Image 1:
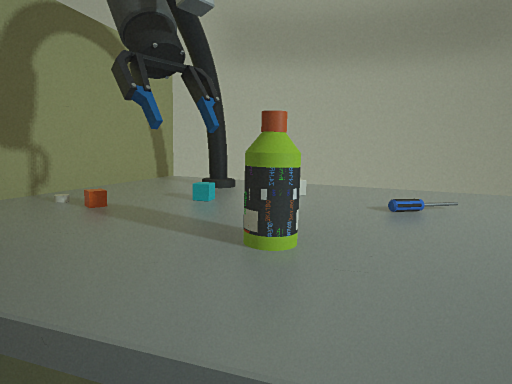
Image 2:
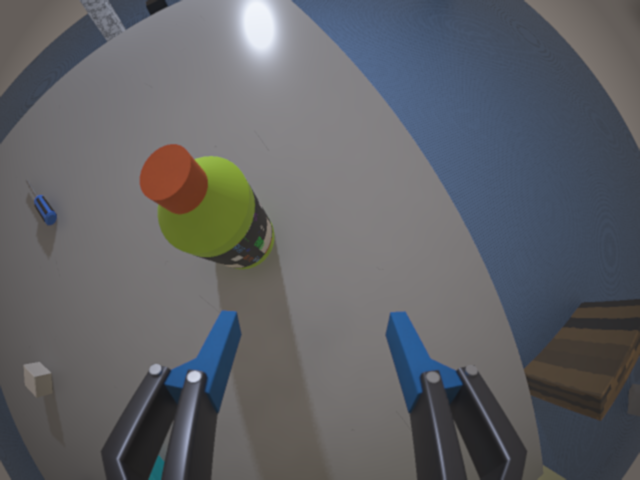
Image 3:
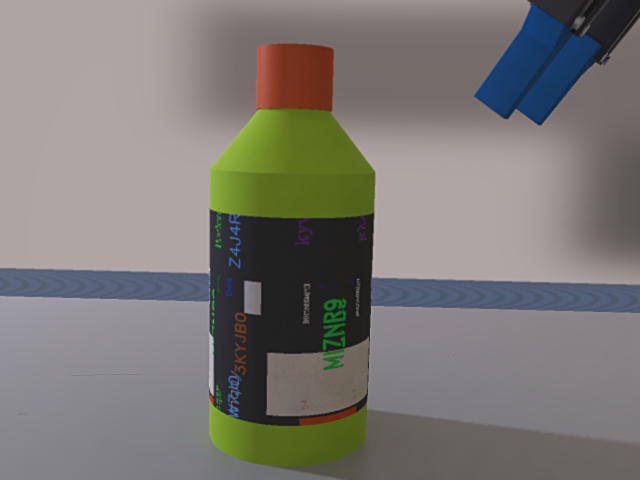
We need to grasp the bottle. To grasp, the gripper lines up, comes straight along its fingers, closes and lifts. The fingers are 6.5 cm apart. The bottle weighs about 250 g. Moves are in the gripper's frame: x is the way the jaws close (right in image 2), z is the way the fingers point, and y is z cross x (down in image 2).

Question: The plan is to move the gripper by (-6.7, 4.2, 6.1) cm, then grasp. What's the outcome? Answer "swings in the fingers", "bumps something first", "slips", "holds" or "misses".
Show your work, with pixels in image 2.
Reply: Open fingertips: (183, 305) and (264, 310)
Their height above the table: 5.3 cm
Way in: clear.
Between the pads: nothing. They close 3.4 cm to the side of it.
Answer: misses

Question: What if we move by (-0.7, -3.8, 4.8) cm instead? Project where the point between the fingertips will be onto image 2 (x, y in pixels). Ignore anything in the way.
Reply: (301, 207)

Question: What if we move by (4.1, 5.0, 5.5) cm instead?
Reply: (370, 324)
